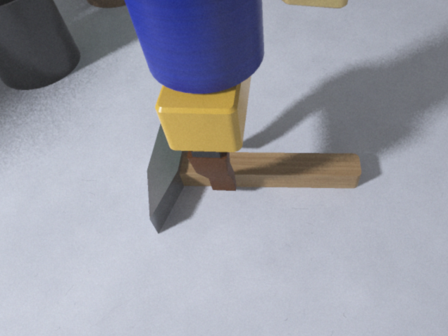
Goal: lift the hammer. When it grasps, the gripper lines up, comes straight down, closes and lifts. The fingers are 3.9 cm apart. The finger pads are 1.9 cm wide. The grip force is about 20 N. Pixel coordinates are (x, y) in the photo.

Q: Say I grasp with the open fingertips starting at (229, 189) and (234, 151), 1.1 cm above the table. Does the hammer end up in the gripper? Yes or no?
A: Yes
